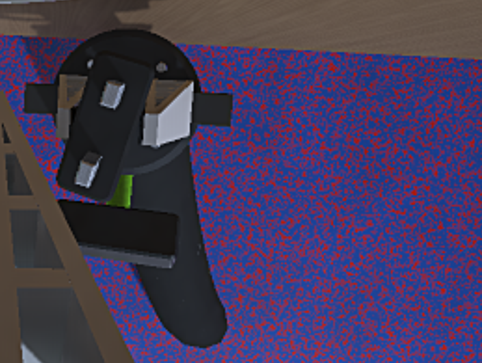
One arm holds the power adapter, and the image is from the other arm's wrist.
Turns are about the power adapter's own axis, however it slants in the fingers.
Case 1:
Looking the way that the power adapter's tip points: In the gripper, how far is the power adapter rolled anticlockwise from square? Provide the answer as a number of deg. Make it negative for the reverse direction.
+14
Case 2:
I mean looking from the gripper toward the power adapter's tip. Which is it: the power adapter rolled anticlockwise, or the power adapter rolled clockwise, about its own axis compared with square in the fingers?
anticlockwise
